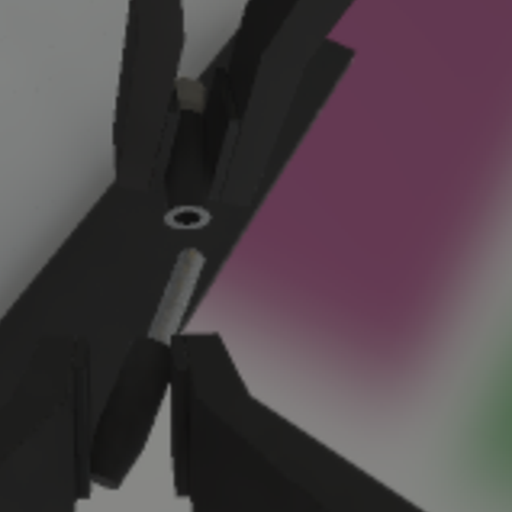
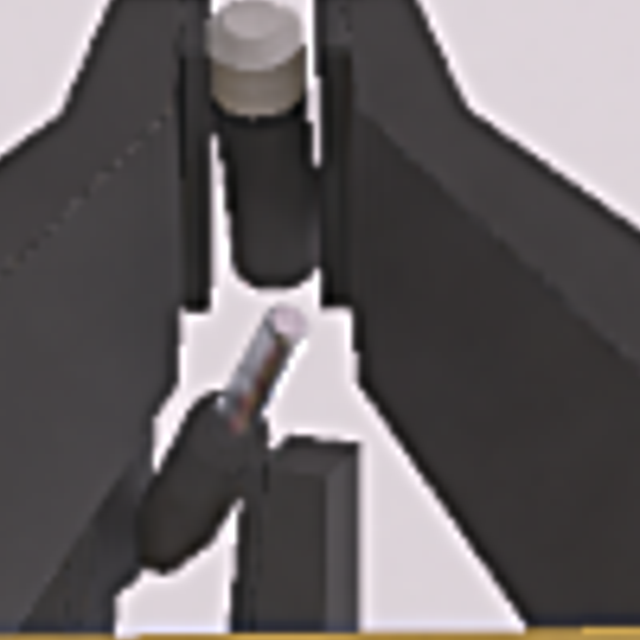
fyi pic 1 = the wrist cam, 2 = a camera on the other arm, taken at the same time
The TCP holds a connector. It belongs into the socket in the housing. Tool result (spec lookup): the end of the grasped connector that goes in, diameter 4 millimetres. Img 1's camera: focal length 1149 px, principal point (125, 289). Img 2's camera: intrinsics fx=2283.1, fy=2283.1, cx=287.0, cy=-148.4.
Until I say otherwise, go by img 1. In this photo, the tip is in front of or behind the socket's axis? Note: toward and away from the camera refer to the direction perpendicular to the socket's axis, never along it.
in front

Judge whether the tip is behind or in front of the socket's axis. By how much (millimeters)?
in front, 1.1 mm

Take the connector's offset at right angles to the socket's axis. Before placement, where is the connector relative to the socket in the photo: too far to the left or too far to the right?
It's too far to the right.
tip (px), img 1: (193, 253)
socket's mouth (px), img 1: (187, 217)
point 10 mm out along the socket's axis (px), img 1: (189, 271)
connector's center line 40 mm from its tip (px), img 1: (103, 478)
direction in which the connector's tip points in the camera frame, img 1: [0.35, -0.84, 0.42]
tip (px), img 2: (289, 321)
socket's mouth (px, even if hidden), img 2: (276, 253)
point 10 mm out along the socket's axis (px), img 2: (284, 328)
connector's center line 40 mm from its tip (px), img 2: (162, 547)
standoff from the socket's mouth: 7.3 mm
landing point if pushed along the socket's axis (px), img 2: (283, 265)
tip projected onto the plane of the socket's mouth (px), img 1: (192, 214)
